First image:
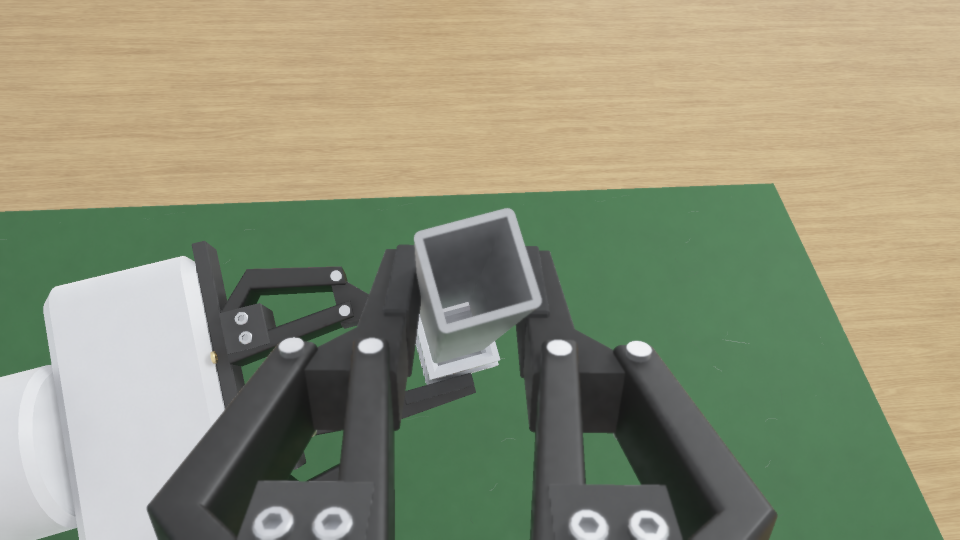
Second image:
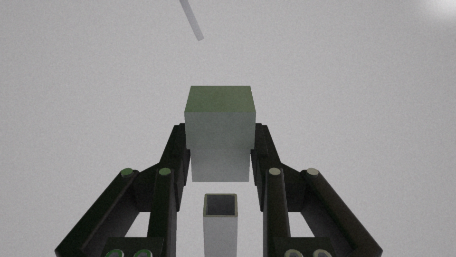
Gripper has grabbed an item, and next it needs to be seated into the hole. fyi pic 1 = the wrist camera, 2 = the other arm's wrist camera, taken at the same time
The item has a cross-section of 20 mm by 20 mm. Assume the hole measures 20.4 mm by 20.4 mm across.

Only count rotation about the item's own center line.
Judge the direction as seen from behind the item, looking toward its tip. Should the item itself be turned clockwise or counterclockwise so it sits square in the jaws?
Clockwise

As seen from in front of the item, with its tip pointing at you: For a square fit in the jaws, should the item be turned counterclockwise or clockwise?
Counterclockwise

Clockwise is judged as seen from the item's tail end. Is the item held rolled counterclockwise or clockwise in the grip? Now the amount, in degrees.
Counterclockwise, 17°

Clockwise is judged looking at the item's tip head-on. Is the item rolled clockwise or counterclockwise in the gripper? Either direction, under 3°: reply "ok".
Clockwise
